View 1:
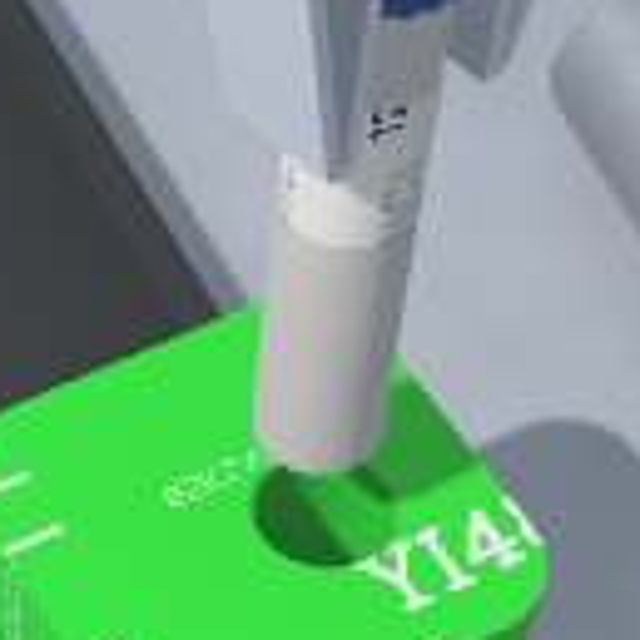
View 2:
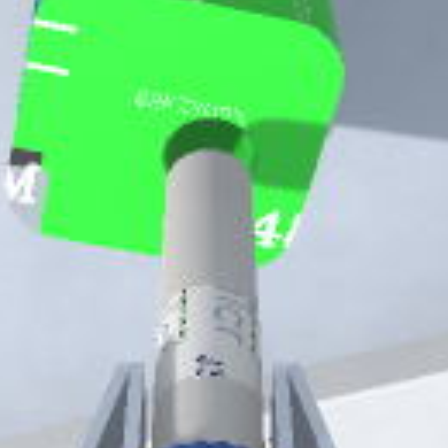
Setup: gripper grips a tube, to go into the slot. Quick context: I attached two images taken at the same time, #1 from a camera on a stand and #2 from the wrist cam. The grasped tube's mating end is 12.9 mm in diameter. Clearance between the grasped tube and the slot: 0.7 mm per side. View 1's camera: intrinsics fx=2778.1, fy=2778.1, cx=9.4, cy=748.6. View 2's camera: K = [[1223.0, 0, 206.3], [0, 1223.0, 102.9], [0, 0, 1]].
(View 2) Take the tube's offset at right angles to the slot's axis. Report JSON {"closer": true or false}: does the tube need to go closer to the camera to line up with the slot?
{"closer": false}
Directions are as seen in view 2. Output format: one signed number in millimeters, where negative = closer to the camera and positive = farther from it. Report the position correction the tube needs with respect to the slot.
2.4
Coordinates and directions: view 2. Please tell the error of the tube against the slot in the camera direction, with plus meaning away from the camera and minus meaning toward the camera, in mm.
-2.4 mm
